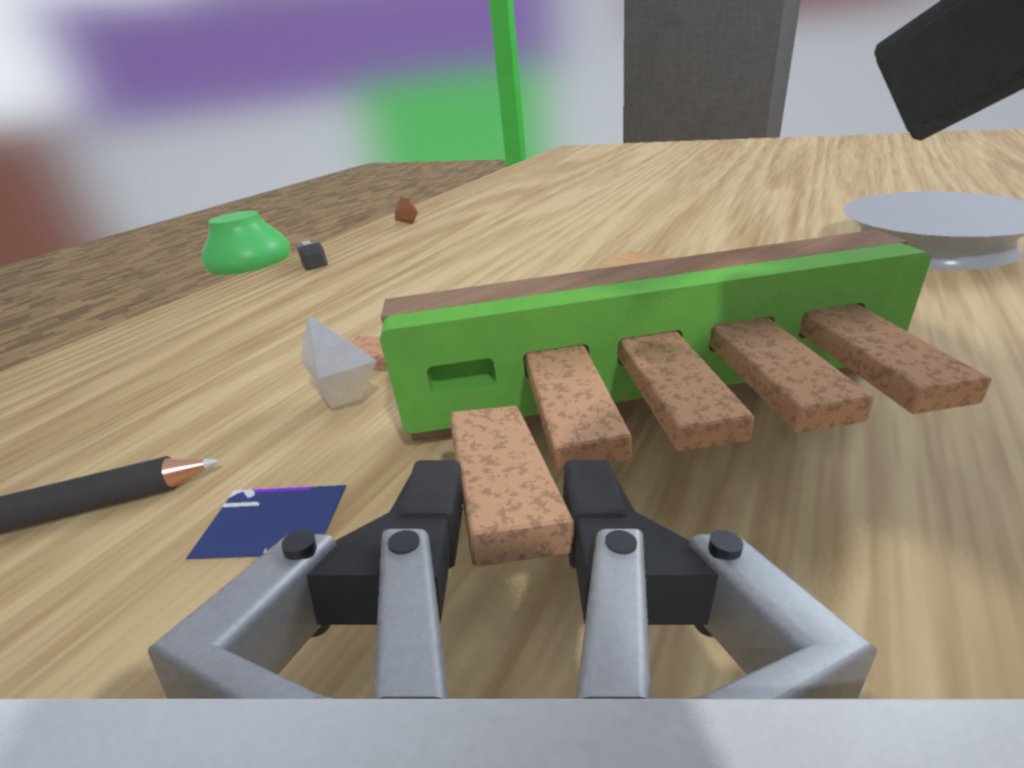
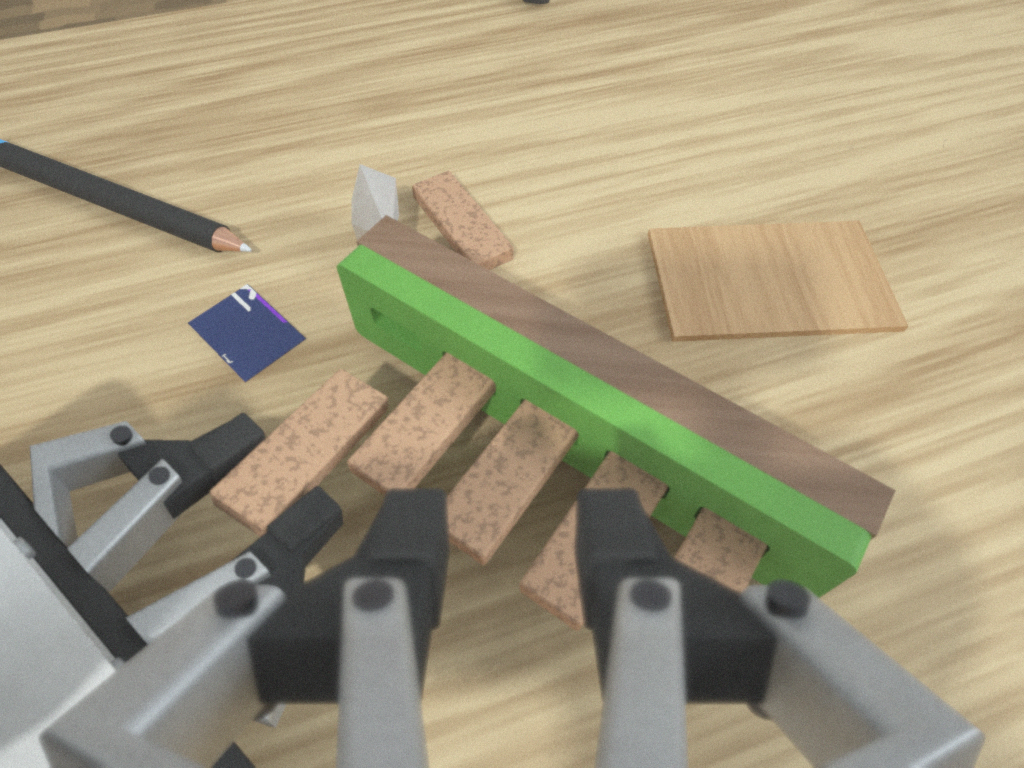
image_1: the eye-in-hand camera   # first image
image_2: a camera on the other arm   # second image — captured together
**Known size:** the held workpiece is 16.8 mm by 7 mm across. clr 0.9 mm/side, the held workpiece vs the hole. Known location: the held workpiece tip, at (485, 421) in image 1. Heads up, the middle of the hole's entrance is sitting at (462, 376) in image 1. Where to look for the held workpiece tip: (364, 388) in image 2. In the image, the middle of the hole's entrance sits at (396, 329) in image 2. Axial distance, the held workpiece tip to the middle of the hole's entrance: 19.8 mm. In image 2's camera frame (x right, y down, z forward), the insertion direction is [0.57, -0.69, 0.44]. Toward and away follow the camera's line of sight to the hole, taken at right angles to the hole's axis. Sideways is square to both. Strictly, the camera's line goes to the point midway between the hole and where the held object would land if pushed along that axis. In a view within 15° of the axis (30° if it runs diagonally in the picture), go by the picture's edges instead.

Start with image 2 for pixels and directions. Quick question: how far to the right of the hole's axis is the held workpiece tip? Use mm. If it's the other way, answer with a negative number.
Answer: 5.2

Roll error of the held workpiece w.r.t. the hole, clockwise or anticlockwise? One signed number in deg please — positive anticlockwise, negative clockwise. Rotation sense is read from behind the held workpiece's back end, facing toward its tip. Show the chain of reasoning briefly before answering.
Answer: Across its tip, its midline runs from (341, 374) to (387, 403)
Matched to the hole, that would run from (341, 376) to (387, 401)
So it's rolled about 6° clockwise
Final answer: -6

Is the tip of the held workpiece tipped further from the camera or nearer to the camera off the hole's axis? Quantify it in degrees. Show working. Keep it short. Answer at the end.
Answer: If it were straight, the held workpiece would be seen about 72° from end-on
It's seen about 61° from end-on
Its back end leans 72 - 61 = 11° nearer to the camera, so its tip points further from the camera
Final answer: Further, 11°
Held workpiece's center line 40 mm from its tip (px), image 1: (514, 514)
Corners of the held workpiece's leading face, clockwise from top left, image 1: (452, 413), (516, 406), (516, 428), (453, 435)
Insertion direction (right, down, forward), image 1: [-0.12, -0.51, 0.85]
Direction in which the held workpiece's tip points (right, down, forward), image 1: [-0.18, -0.34, 0.93]
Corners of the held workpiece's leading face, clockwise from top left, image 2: (341, 368), (387, 396), (386, 409), (341, 381)
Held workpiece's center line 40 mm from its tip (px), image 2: (262, 491)
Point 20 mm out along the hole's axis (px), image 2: (349, 376)
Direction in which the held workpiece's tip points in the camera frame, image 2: [0.49, -0.63, 0.61]
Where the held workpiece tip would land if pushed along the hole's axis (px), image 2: (409, 341)
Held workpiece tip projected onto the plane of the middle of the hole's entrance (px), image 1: (480, 380)

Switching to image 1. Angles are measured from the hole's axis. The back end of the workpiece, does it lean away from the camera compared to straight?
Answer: No

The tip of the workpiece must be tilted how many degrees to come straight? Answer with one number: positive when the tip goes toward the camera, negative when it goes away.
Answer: +11°
